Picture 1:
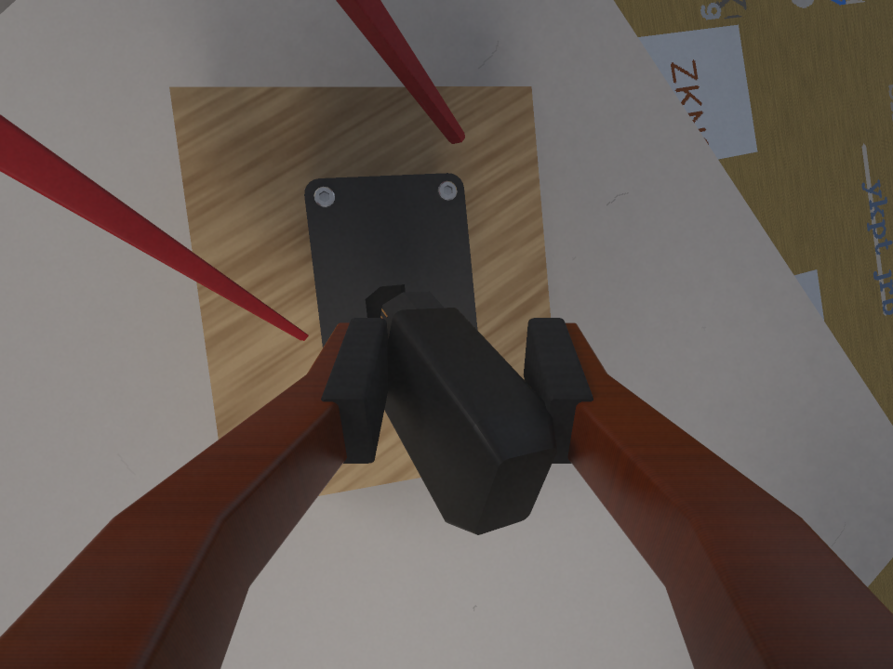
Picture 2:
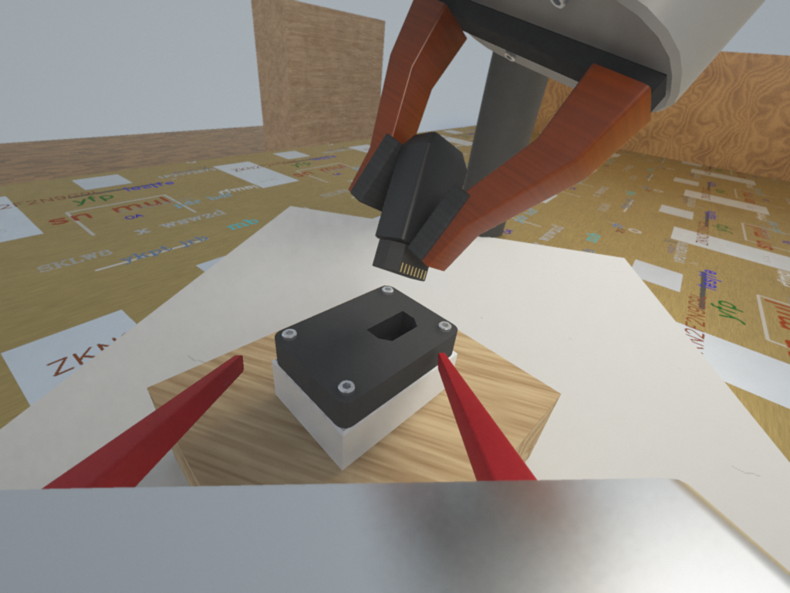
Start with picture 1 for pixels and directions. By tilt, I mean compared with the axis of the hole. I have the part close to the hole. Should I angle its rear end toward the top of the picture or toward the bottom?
Top
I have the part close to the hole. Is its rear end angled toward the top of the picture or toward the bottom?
Bottom
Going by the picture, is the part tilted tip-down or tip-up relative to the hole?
tip-up
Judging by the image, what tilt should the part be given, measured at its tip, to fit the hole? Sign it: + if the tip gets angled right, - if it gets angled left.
16°
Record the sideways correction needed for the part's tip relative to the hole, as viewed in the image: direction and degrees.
Right, 16°
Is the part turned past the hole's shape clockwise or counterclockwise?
clockwise
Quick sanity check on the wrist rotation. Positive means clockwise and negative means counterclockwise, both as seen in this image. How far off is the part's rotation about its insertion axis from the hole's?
8°
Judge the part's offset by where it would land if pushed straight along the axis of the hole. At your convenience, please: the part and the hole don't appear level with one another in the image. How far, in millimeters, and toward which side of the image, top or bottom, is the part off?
Toward the bottom, 1 mm
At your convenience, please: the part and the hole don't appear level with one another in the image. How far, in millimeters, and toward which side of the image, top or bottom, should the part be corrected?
Toward the top, 1 mm
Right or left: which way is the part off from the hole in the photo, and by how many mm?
Right, 1 mm
